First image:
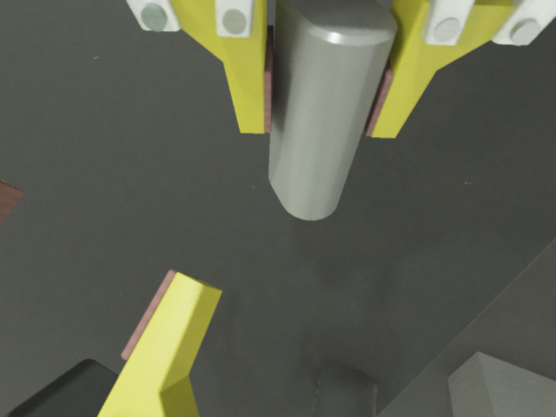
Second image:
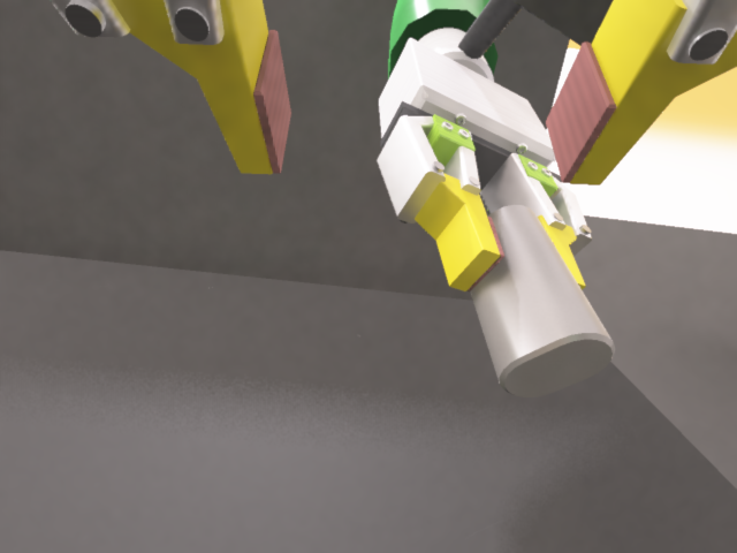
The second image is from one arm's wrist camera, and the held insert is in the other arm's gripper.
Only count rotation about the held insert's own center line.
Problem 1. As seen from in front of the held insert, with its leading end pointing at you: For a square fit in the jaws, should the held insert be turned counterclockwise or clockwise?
Counterclockwise

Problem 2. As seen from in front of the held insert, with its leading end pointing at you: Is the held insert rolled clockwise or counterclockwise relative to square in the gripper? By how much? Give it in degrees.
Clockwise, 26 deg
